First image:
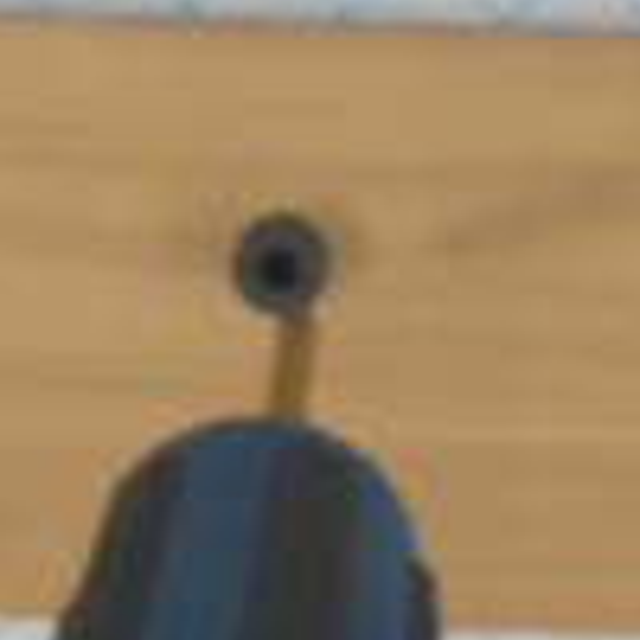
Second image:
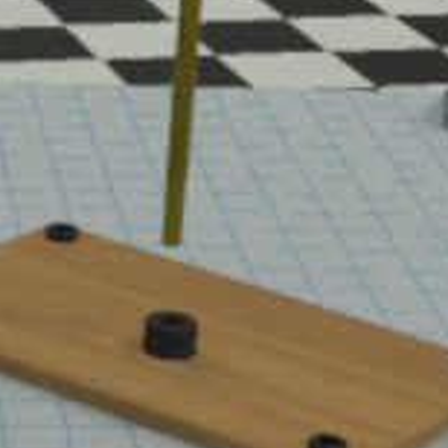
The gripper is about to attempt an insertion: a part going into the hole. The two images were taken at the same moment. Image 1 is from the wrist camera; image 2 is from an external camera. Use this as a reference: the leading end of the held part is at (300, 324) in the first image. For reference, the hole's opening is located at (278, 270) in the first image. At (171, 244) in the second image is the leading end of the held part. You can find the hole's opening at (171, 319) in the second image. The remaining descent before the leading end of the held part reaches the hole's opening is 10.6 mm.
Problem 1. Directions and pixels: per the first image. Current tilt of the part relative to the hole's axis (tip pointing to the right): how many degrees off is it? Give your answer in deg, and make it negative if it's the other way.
-0.9

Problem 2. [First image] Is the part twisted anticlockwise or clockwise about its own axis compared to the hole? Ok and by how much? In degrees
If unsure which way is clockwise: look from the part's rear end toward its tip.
Hard to tell from this view: probably between 7.0° clockwise and 31.0° anticlockwise. A closer look or another angle would help.

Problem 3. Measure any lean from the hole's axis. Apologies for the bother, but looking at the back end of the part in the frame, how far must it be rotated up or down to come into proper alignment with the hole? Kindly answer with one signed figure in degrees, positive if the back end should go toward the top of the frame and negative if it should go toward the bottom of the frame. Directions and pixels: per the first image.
+2.6°

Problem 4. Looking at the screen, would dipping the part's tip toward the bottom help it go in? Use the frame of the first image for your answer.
Yes

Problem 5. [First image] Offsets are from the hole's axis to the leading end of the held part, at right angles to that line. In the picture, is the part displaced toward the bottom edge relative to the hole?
Yes

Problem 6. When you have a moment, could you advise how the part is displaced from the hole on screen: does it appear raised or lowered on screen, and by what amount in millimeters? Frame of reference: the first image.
Lowered, 2.2 mm

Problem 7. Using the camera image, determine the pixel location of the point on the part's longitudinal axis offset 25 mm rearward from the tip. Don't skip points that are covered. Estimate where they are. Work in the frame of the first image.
(285, 412)

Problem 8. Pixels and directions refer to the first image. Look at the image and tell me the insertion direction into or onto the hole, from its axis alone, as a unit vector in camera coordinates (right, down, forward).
[0.01, -0.32, 0.95]

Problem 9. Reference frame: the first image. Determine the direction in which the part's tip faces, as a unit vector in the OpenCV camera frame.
[-0.01, -0.37, 0.93]

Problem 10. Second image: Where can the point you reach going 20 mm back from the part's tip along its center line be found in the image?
(181, 112)

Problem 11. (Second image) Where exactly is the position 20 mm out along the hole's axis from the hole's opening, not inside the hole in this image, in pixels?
(180, 190)

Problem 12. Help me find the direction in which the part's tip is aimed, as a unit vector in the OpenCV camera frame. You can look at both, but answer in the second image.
[-0.06, 0.98, 0.21]

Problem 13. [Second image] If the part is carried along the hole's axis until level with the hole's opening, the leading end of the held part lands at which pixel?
(166, 311)

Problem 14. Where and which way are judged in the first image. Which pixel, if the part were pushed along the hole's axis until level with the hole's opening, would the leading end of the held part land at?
(307, 298)

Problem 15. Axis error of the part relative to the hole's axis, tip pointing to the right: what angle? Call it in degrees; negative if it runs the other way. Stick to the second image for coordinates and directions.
-0.7

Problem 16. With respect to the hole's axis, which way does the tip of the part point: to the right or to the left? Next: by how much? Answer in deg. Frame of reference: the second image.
0.7° left
